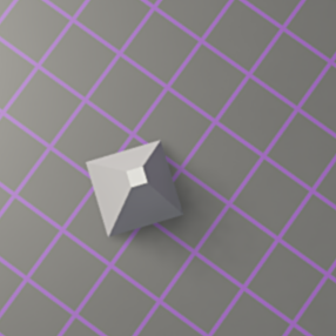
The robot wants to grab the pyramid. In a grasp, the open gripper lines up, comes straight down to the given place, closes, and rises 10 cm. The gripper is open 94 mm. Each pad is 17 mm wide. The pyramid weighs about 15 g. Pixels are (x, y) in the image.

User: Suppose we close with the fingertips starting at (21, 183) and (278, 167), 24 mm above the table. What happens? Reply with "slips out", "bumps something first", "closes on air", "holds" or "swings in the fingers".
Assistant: holds
